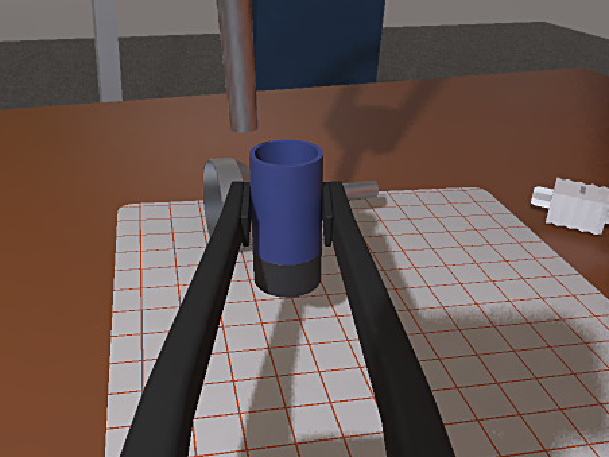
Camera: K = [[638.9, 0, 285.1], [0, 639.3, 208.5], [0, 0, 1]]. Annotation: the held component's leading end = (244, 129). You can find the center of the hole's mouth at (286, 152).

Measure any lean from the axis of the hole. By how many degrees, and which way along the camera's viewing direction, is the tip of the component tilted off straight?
8° toward the camera

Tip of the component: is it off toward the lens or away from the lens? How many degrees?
Toward the lens, 8°

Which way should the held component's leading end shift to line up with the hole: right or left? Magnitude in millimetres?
right, 11.9 mm

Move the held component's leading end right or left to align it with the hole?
right

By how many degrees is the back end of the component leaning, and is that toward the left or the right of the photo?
3°, toward the left.

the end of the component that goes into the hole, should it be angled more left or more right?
left
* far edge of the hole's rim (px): (285, 141)
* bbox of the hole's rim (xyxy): [254, 141, 318, 165]
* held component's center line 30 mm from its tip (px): (235, 20)
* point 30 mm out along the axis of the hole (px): (285, 49)
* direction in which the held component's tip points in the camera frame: [0.06, 0.94, 0.33]
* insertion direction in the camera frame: [0.01, 0.89, 0.46]
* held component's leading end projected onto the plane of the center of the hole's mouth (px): (245, 153)
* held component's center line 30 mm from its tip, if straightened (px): (240, 22)
